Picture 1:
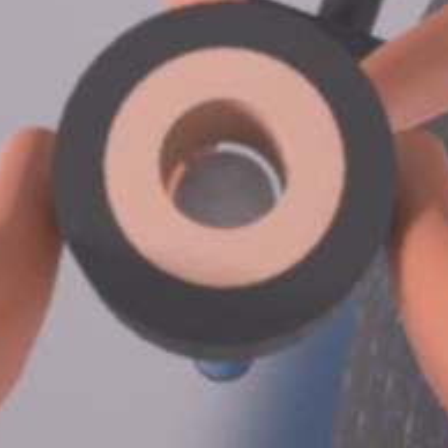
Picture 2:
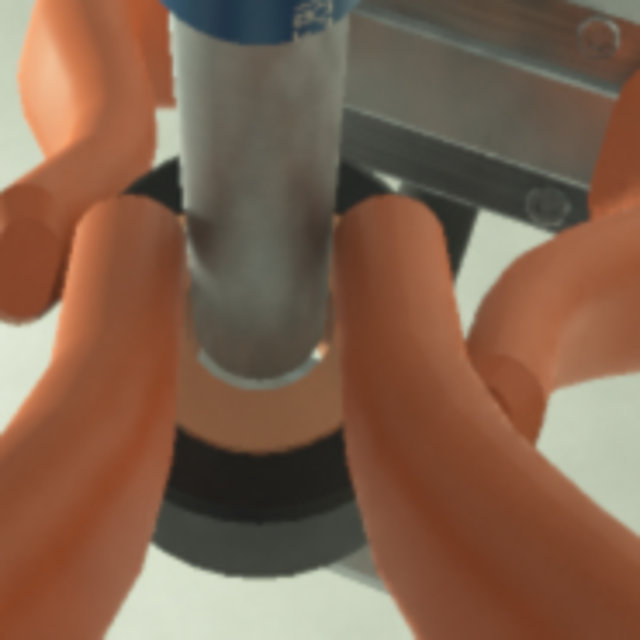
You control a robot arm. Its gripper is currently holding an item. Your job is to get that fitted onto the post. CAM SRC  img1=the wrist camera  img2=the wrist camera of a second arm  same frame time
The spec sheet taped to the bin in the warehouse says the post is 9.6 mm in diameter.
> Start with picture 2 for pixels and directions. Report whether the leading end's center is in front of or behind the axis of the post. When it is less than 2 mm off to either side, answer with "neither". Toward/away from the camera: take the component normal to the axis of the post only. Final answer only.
neither
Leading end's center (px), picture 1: (224, 201)
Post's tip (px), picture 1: (224, 201)
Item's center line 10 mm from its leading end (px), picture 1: (224, 176)
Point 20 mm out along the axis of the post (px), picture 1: (224, 148)
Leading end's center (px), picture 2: (259, 314)
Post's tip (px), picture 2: (259, 313)
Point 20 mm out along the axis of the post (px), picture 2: (259, 406)
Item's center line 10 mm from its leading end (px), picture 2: (259, 363)
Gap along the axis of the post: 0.1 mm
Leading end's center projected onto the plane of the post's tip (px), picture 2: (259, 313)
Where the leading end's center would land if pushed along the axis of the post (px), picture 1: (224, 201)
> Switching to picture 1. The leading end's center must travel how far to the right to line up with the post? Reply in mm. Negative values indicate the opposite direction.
0.0
